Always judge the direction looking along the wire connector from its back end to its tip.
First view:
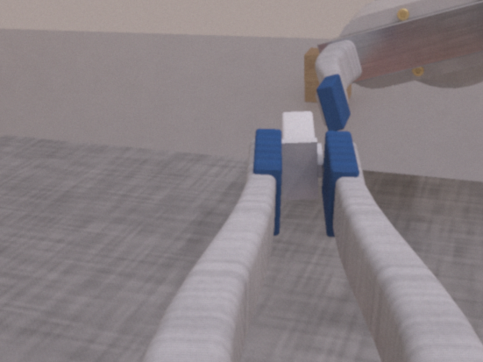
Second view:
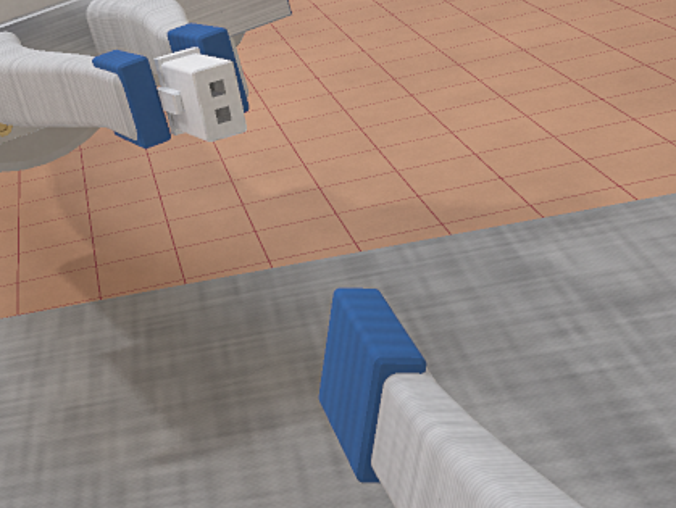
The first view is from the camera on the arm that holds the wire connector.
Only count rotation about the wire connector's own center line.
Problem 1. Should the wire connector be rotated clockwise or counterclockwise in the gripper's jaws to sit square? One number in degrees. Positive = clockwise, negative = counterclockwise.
4
